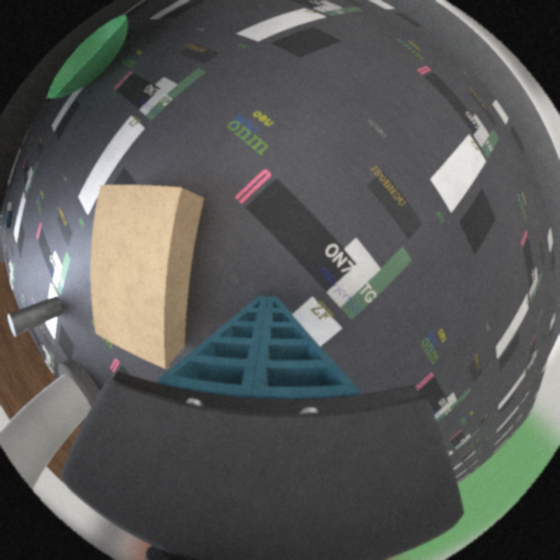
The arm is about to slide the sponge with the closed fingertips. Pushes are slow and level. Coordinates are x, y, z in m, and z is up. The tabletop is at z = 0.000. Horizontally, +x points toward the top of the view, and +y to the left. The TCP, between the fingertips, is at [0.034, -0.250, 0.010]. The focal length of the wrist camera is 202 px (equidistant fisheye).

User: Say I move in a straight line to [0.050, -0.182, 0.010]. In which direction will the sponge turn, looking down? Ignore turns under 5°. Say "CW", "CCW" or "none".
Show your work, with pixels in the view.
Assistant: The push goes from [268, 304] to [160, 276].
In the view, it goes mostly left.
The center of mass is at [136, 271]. Projected to the push's height, it's at [140, 270].
The push's line passes through the center of mass.
Pushing left, through the center of mass, slides it with almost no turn.
Answer: none

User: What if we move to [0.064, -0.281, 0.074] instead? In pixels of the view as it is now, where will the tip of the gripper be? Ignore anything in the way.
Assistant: [376, 266]

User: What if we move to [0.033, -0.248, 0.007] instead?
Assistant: [264, 304]
